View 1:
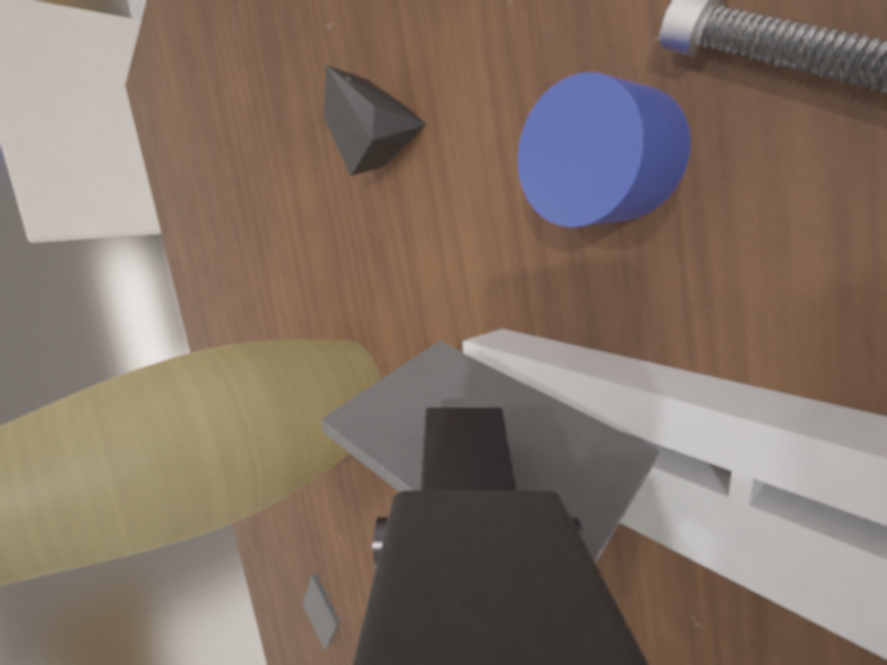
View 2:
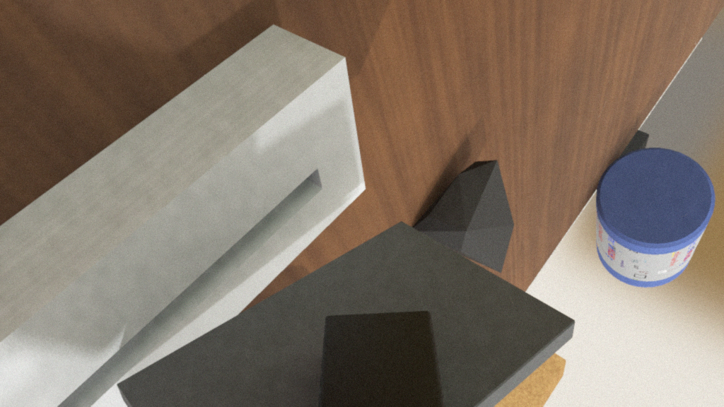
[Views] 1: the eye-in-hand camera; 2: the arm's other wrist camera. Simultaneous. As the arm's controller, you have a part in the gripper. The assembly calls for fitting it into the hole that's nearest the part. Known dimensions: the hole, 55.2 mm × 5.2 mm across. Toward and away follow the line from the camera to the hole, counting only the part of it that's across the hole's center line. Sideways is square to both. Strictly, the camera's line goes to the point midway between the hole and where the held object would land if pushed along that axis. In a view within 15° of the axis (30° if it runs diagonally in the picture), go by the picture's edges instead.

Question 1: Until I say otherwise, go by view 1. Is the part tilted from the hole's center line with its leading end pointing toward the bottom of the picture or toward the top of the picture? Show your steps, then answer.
Leading end at x=533, y=393
10 mm back along its center line: x=506, y=418
If it were straight, that would be at x=502, y=407
The difference has a component of 11.2 px toward the bottom of the picture
At about 5.06 px/mm, that's 11.2 / 5.06 = 2.2 mm
Its tail end leans asin(2.2 / 10) = 13° that way, so its leading end points toward the top of the picture
Answer: up

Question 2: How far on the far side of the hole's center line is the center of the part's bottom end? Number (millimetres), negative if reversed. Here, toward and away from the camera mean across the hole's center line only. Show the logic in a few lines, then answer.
View 1: leading end at x=533, y=393, hole at x=586, y=429
View 2: leading end at x=279, y=298, hole at x=195, y=294
Let g be the gap along the axis, d the offset away from view 1's camera, and s the offset downward in view 1
s ≈ -12.0 mm
In view 1 it looks 4.9 mm out along the axis: 0.65 g + 0.76 d + 0.07 s = 4.9
In view 2 it looks 10.5 mm out along the axis: 0.82 g - 0.28 d - 0.5 s = 10.5
Solving: g = 6.2 mm, d = 2.2 mm
Answer: 2.2

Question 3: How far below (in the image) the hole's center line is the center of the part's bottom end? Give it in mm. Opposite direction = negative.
-12.0

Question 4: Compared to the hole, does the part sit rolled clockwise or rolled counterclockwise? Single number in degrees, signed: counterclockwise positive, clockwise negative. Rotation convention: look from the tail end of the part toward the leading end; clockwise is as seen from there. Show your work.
Across its leading end, its midline runs from x=440, y=346 to x=658, y=456
Matched to the hole, that would run from x=442, y=368 to x=662, y=428
So it's rolled about 14° clockwise
Answer: -14
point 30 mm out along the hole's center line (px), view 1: x=490, y=490
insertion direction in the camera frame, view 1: [0.75, -0.21, 0.63]
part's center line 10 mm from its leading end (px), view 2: x=318, y=330
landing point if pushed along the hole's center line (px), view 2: x=253, y=278
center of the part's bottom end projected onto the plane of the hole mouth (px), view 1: x=550, y=384

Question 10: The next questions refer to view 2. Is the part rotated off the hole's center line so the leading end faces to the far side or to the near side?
far side

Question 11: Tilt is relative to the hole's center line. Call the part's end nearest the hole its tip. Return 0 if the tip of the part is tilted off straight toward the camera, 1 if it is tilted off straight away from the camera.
1

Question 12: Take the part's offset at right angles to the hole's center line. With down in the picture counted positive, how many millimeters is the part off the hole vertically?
-7.3 mm
